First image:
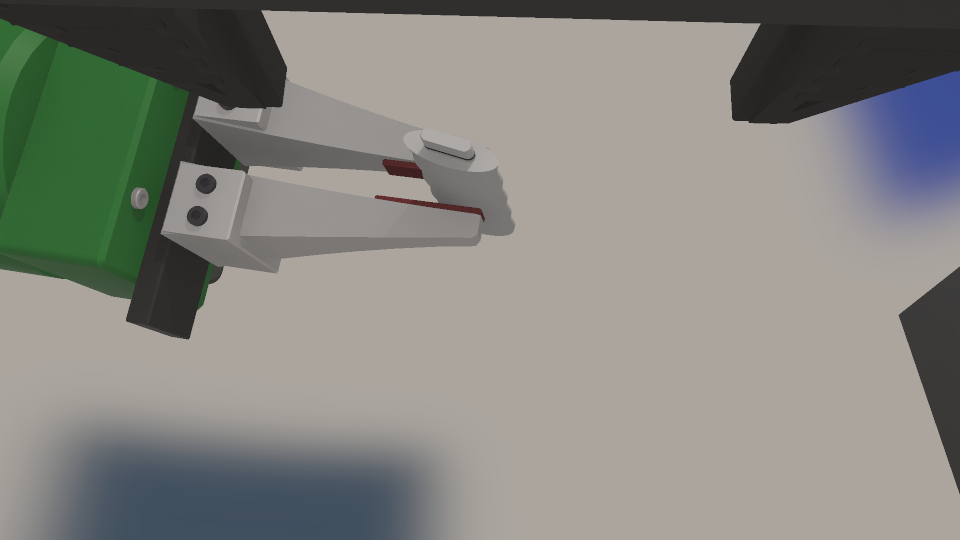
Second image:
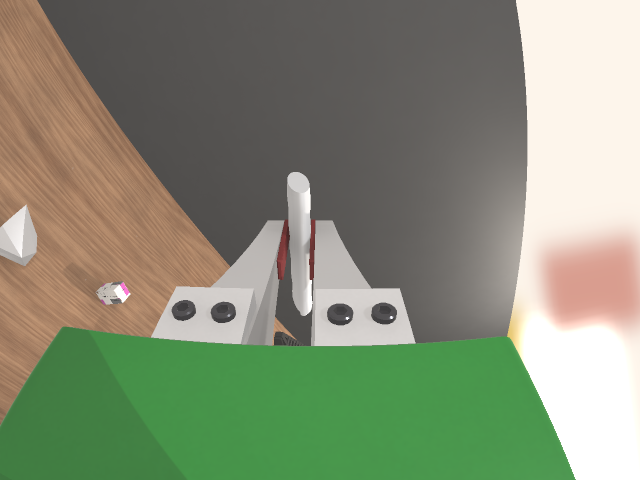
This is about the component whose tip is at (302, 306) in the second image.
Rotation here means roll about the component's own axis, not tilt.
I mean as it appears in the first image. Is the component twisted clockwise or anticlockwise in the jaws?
Clockwise
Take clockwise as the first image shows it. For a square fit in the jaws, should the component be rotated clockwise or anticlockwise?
Anticlockwise
